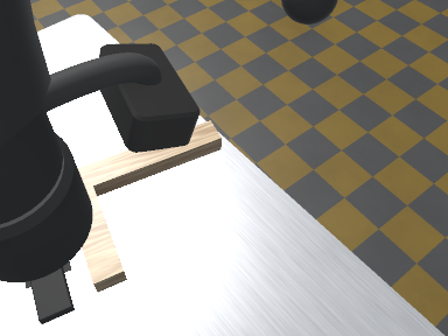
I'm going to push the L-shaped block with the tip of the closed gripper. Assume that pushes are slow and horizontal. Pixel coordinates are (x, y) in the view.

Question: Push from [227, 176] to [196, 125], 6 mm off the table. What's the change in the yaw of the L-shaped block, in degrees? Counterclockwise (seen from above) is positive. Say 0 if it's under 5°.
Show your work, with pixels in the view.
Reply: In the view, it goes mostly up.
The center of mass is at [127, 186].
The push's line passes right of the center of mass.
Pushing up, right of the center of mass, turns it counterclockwise.
Answer: 21
